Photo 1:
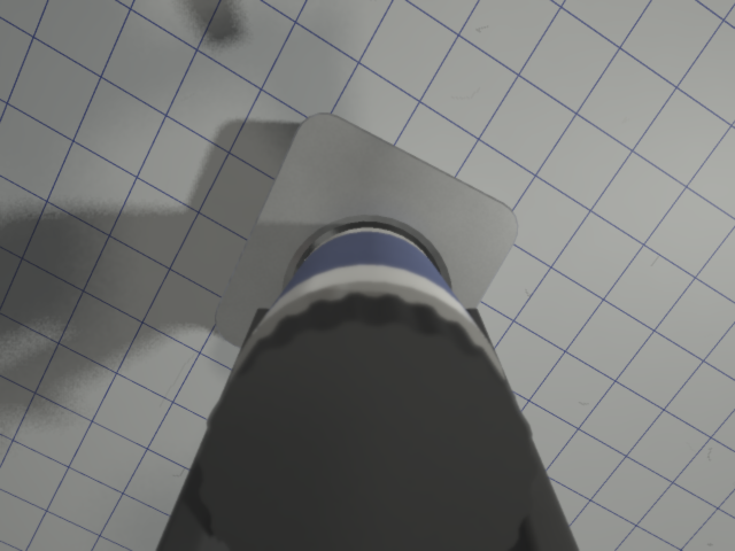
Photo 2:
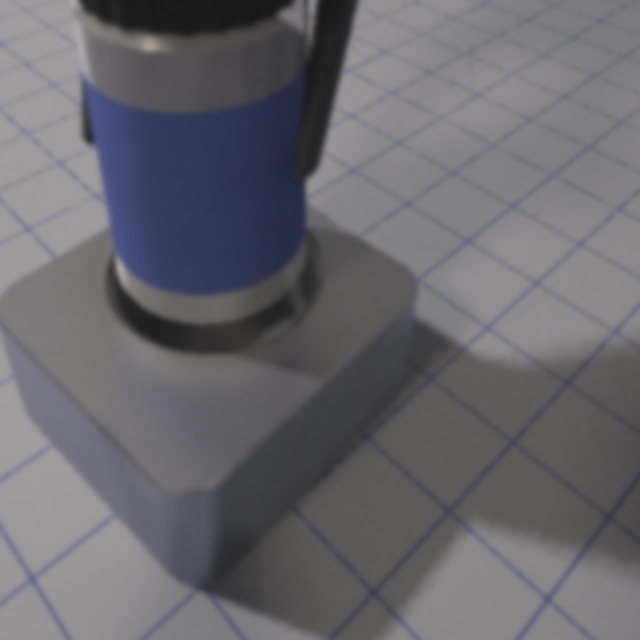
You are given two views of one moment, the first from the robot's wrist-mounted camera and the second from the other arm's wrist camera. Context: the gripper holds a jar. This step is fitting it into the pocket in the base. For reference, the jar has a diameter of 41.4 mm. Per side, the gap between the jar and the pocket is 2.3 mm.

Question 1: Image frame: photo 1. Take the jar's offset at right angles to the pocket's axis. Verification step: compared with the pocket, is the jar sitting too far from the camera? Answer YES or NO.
NO

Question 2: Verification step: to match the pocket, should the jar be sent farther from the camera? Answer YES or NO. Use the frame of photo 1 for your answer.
YES

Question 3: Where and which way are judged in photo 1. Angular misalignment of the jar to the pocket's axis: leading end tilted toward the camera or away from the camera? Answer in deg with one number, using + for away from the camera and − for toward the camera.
0.0
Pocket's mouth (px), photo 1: (367, 300)
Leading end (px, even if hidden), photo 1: (367, 299)
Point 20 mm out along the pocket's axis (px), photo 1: (367, 322)
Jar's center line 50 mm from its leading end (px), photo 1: (367, 377)
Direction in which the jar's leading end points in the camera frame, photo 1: [0.00, -0.22, 0.98]
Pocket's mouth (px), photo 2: (216, 267)
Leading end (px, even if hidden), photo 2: (212, 257)
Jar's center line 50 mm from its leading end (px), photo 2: (197, 62)
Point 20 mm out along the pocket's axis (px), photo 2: (211, 199)
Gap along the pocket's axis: 4.3 mm
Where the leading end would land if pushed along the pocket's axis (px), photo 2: (213, 271)
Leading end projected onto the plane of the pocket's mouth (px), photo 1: (367, 295)
